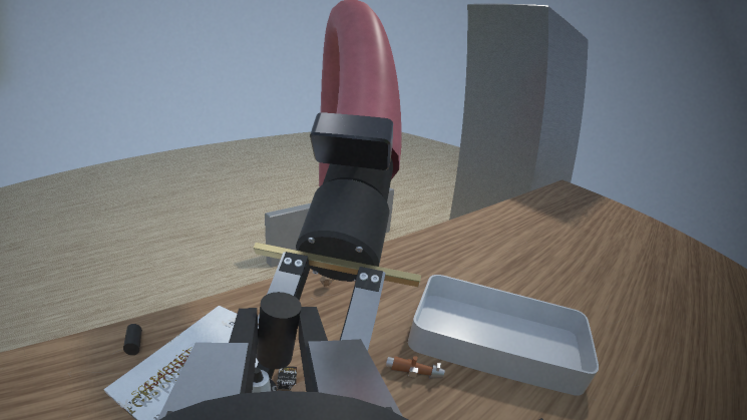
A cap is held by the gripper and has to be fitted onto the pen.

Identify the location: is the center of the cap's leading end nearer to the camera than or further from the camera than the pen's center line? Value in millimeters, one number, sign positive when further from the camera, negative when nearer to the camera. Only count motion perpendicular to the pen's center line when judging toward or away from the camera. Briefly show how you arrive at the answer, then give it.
Lower end at x=273, y=355, pen at x=256, y=370
Gap along the axis ≈ 12.7 mm
Pushed straight on, it lands at x=274, y=373
Its miss has a component of 4.0 px nearer to the camera
Scale that way ≈ 1.42 px/mm
Offset = 4.0 / 1.42 = 2.8 mm
Answer: -2.8

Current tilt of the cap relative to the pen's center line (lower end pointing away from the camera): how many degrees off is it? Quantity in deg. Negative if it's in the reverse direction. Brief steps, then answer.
Lower end at x=273, y=355
30 mm back along its center line: x=280, y=309
If it were straight, that would be at x=272, y=307
The difference has a component of 2.4 px nearer to the camera
At about 1.4 px/mm, that's 2.4 / 1.4 = 1.7 mm
Its rear end leans asin(1.7 / 30) = 3° that way, so its lower end points further from the camera
Answer: +3

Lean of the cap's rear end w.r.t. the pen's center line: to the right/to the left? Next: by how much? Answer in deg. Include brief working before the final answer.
Lower end at x=273, y=355
30 mm back along its center line: x=280, y=309
If it were straight, that would be at x=272, y=307
The difference has a component of 7.5 px to the right
At about 2.32 px/mm, that's 7.5 / 2.32 = 3.2 mm
Its rear end leans asin(3.2 / 30) = 6° that way, so its lower end points to the left
Answer: 6° right

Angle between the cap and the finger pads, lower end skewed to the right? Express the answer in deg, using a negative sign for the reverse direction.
-6
